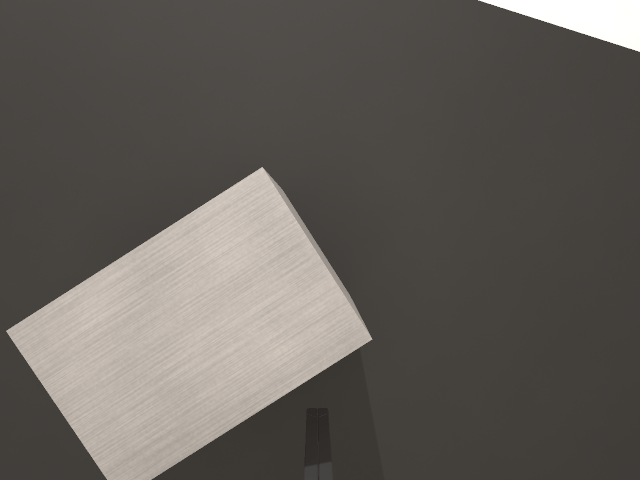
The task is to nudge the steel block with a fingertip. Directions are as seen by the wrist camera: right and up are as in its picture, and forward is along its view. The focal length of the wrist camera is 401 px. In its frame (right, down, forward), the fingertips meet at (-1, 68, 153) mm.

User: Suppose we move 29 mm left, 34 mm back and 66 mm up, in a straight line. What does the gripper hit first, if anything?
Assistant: The steel block

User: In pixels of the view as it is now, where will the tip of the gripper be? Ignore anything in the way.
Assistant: (221, 249)

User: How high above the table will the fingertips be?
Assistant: 43 mm

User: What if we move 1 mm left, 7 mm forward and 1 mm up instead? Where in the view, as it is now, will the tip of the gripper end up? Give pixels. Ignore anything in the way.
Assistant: (315, 407)

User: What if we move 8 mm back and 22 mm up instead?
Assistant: (317, 366)
